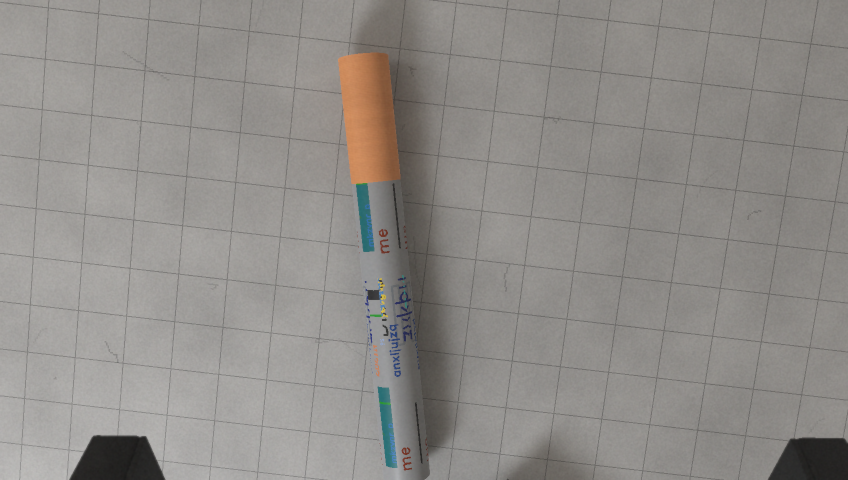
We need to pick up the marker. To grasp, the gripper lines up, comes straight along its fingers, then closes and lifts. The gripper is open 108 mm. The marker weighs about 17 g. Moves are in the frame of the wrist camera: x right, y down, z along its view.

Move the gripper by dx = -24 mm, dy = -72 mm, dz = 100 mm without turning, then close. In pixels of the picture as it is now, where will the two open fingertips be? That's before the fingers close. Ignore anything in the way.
(197, 131) and (544, 130)

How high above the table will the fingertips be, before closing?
18 mm

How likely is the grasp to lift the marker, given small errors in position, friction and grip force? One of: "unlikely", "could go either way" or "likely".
unlikely

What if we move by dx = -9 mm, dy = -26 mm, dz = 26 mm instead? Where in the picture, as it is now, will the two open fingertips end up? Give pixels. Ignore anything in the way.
(159, 299) and (675, 300)

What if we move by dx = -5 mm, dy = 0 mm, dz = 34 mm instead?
(188, 412) and (677, 413)

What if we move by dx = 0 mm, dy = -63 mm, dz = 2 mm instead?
(161, 99) and (771, 97)
